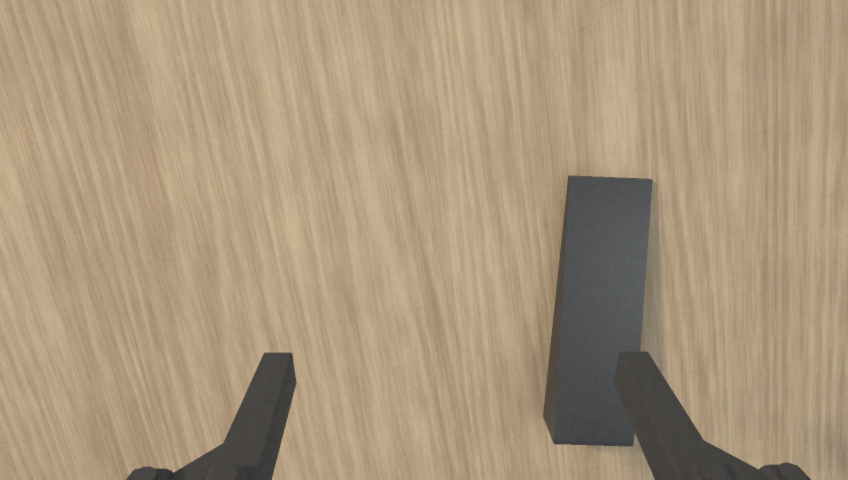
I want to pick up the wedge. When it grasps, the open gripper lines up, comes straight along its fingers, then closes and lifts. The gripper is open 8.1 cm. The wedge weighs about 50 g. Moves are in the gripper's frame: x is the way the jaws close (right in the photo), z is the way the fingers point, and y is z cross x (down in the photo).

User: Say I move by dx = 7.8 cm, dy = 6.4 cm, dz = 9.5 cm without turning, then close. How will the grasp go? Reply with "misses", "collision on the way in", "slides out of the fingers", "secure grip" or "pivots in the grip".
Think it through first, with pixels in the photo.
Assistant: Open fingertips: (521, 333) and (700, 332)
Their height above the table: 1.0 cm
Way in: clear.
The fingers overlap it by 0.8 cm from their tips.
Width at the pads: 3.5 cm
Once gripped, the pads press on it head-on.
Weight: about 50 g
Center of mass: (594, 341)
The pads can hold that.
Answer: secure grip

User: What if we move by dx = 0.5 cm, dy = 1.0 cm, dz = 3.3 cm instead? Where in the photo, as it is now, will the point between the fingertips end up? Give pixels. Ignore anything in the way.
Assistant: (466, 321)

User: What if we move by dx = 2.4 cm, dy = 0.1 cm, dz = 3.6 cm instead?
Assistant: (528, 289)
